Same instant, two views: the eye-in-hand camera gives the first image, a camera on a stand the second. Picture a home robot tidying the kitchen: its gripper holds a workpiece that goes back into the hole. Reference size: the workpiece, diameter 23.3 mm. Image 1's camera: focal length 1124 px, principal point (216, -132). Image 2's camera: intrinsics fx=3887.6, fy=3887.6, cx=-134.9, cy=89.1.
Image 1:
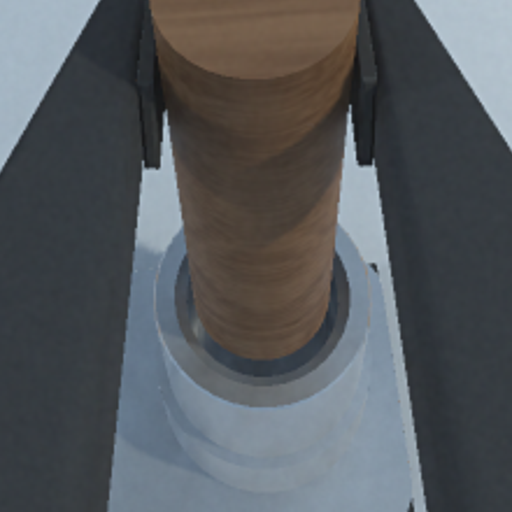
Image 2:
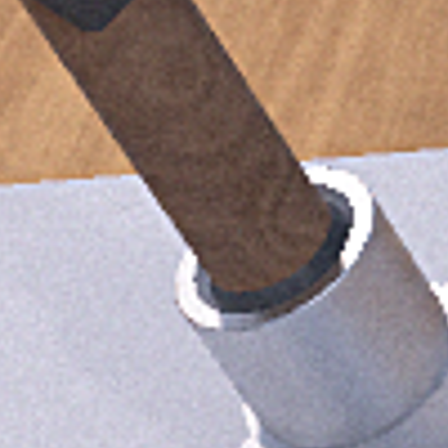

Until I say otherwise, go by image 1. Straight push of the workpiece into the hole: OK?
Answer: Yes. It's lined up and straight, so guide it straight in.
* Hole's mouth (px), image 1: (262, 293)
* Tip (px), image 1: (261, 289)
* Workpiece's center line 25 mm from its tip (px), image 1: (259, 229)
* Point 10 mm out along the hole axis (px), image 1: (261, 271)
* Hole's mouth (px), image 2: (273, 247)
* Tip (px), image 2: (268, 241)
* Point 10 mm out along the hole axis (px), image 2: (245, 207)
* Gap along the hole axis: 1.7 mm
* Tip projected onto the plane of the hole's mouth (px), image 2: (273, 248)
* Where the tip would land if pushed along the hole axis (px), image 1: (261, 292)
